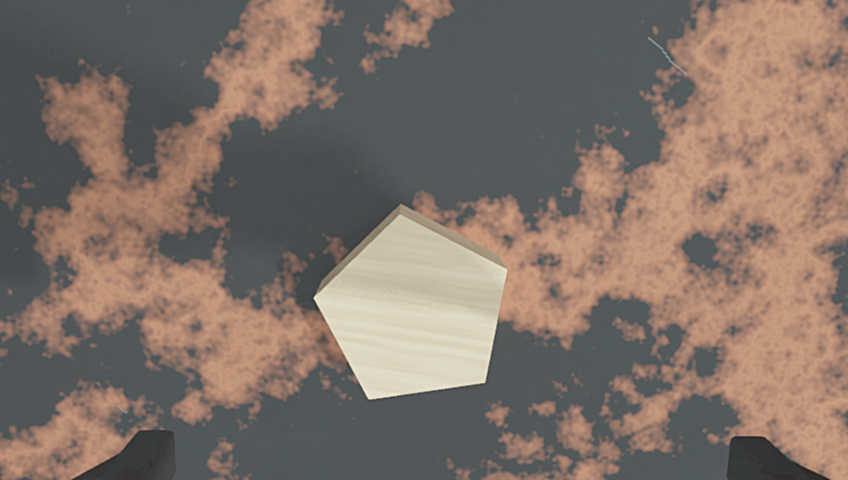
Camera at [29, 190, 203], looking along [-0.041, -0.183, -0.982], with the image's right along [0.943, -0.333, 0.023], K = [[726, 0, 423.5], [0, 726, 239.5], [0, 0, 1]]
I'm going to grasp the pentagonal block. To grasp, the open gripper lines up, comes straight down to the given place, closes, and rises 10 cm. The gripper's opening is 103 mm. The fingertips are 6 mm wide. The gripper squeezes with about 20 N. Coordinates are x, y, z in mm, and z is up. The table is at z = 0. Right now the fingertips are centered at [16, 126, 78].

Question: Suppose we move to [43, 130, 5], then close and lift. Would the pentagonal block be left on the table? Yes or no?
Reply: Yes

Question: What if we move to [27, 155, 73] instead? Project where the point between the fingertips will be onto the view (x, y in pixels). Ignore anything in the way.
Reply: [456, 285]

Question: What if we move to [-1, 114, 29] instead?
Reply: [396, 425]

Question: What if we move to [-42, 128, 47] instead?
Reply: [205, 464]

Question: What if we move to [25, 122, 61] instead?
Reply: [498, 417]
